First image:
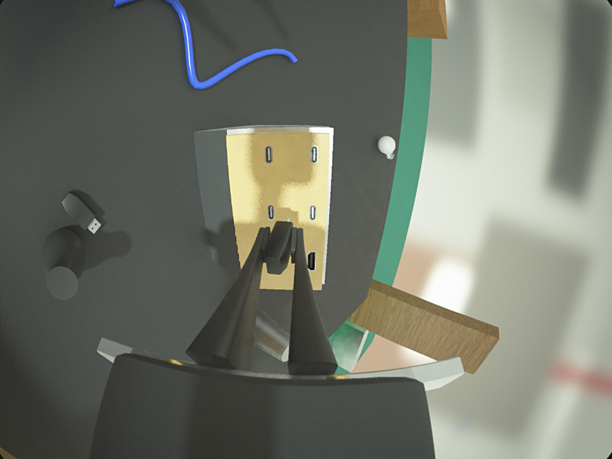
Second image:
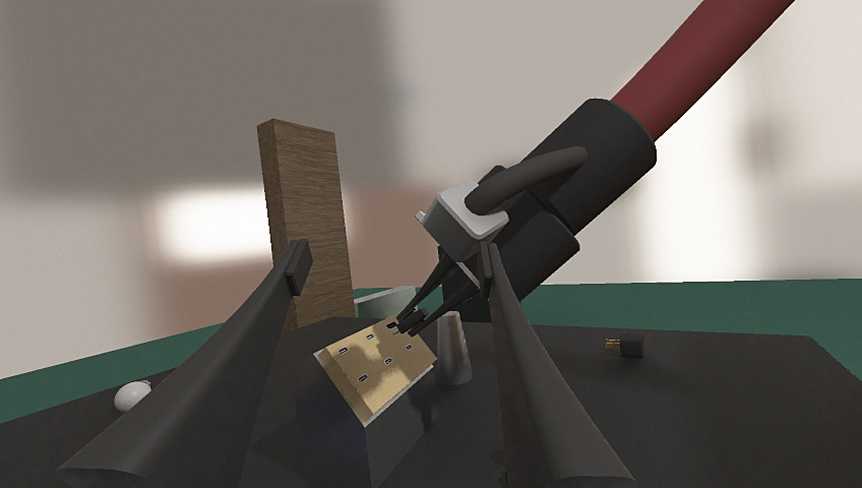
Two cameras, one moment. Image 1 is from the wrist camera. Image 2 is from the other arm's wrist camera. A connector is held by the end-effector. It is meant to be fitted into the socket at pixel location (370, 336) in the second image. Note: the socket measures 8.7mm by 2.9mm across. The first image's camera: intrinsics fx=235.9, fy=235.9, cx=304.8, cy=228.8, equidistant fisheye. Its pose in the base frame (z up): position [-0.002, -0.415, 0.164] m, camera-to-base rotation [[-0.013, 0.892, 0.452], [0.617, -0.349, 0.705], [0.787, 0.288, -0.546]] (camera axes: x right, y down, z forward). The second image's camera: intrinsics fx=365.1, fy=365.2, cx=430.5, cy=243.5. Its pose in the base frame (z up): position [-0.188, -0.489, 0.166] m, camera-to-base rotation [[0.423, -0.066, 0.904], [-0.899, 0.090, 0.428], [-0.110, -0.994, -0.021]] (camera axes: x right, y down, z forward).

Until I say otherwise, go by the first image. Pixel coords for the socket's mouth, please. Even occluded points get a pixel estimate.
(312, 212)
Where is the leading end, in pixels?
(287, 224)
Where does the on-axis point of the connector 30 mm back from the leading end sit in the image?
(273, 265)
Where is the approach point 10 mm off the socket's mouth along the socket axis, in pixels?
(313, 220)
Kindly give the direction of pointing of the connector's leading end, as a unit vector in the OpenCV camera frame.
[0.12, -0.54, 0.84]
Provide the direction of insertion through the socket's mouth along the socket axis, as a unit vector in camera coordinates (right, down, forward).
[0.00, -0.45, 0.89]
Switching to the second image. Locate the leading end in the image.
(395, 333)
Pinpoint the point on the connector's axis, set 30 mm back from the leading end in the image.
(424, 311)
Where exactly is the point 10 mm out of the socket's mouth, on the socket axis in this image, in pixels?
(377, 329)
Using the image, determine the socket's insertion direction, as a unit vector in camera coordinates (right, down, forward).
[-0.64, 0.68, 0.35]
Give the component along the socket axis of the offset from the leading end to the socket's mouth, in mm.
23.6 mm
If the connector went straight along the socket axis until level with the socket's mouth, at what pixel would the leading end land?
(376, 351)
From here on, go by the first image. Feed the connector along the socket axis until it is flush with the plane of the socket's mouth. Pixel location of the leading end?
(290, 206)
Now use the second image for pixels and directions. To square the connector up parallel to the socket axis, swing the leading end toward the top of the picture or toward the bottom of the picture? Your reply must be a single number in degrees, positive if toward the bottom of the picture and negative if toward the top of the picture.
7
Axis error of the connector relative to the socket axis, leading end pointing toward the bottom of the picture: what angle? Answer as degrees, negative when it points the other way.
-7
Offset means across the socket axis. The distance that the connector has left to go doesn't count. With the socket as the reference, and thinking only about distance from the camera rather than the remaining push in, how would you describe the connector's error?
Closer to the camera than the target
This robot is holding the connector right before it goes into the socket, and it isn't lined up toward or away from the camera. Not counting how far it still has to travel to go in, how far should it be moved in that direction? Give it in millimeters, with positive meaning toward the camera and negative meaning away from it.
-6.1 mm
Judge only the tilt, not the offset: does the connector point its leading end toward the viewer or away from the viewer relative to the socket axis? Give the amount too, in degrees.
toward, 5 deg
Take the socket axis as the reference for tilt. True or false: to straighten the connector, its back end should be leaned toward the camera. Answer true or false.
true
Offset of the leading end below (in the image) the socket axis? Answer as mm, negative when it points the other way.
11.8
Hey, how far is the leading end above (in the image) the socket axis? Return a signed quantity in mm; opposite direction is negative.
-11.8
